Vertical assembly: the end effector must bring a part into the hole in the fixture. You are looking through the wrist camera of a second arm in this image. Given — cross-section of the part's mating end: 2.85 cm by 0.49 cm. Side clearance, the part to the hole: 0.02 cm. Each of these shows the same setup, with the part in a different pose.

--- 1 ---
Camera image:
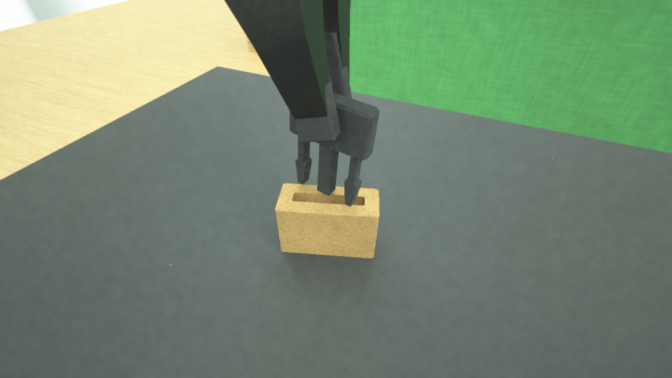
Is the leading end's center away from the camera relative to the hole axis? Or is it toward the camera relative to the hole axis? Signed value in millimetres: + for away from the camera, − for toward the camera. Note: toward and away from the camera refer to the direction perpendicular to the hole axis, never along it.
4
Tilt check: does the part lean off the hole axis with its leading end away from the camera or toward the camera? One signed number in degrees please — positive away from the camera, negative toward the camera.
0
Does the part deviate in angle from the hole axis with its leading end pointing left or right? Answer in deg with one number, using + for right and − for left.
-4

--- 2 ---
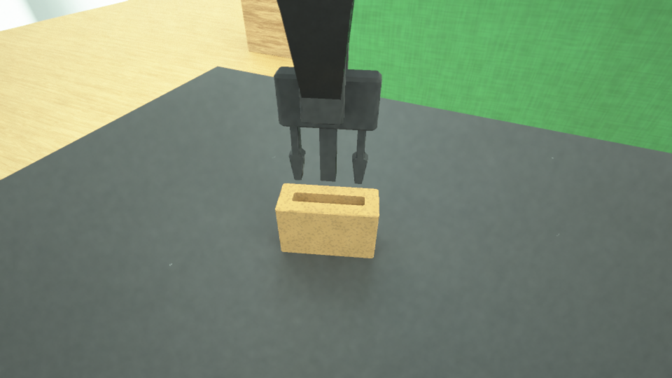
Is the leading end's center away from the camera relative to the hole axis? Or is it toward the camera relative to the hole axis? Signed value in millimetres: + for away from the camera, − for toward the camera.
0
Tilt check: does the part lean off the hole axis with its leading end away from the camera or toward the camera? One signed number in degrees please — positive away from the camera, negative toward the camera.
0
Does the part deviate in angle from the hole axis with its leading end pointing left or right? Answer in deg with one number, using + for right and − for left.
0

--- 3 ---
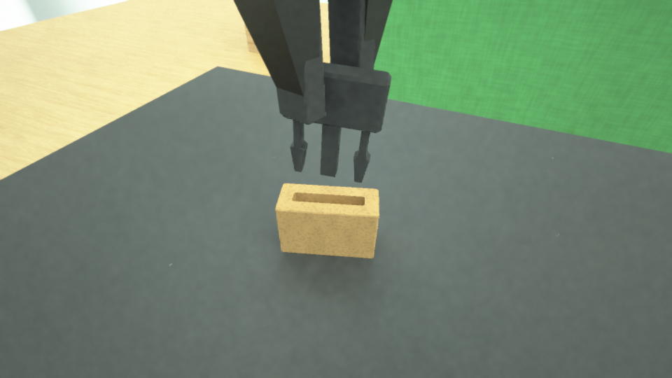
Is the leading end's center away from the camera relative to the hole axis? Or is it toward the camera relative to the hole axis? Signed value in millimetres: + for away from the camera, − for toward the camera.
0
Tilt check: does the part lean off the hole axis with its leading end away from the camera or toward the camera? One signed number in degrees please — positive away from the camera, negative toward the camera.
5
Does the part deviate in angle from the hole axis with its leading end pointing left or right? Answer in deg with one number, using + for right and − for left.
-3

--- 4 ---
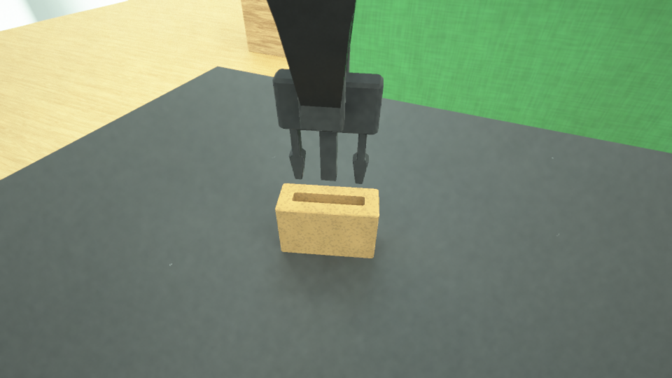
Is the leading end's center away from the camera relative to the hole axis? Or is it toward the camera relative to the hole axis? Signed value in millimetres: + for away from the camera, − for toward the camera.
0
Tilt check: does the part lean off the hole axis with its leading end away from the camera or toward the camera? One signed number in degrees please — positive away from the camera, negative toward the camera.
5
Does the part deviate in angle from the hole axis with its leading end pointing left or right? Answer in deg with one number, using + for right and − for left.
0

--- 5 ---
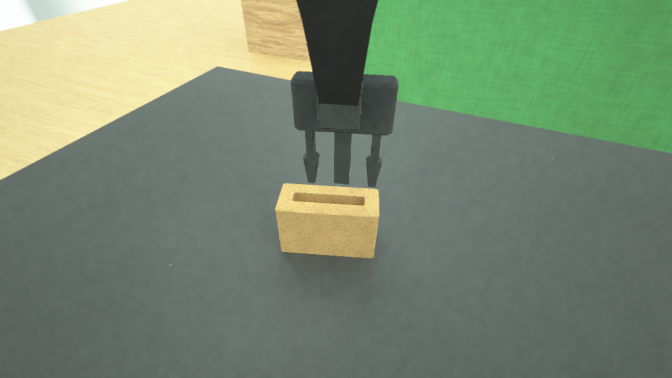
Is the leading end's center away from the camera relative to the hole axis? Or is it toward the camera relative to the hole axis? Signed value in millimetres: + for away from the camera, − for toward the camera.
0
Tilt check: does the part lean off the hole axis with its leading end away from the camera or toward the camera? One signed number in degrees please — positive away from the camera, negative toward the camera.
1
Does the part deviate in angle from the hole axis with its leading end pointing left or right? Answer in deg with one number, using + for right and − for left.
0

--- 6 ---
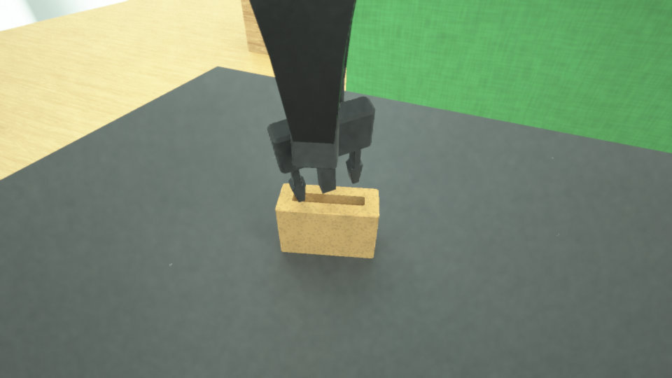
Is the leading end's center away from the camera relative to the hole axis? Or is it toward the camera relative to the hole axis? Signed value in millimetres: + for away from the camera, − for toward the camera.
2
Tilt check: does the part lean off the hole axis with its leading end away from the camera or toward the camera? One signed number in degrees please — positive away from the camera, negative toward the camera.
19
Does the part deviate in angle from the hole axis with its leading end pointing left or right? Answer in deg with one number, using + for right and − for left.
2

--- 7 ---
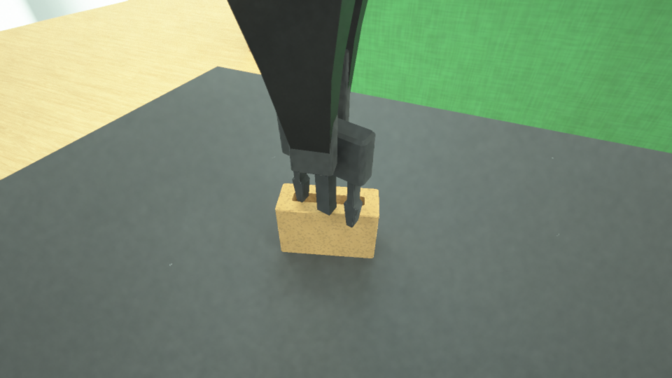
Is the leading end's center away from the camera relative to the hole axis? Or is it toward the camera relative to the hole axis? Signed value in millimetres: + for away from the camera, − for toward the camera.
-7
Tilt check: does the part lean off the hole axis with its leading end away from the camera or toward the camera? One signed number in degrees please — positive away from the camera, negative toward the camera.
5
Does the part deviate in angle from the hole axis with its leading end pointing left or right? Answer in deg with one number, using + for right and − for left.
1

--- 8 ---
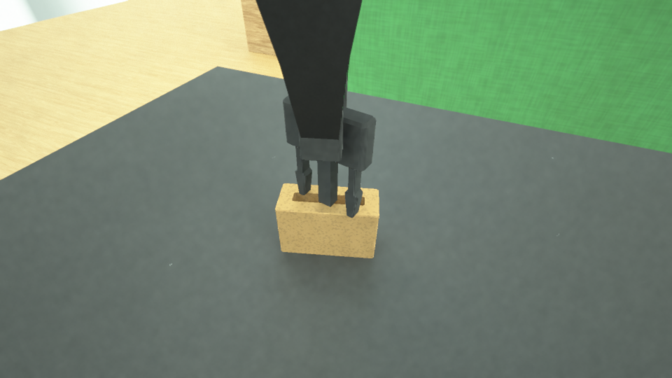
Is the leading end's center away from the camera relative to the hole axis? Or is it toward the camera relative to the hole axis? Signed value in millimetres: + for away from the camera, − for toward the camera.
-2
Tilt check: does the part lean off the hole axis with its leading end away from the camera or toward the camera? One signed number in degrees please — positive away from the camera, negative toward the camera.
0
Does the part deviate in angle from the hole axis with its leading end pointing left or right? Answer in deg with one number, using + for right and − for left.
0
